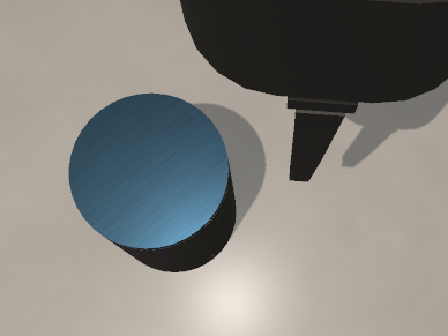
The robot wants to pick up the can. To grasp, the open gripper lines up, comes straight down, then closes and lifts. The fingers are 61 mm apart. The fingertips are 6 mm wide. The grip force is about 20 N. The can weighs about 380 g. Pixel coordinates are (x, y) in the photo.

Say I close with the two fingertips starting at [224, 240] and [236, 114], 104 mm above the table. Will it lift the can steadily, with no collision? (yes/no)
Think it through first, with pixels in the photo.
Way in: clear.
The fingers overlap it by 6 mm from their tips.
They meet a corner or a slope.
That's too steep for friction to hold.
Answer: no
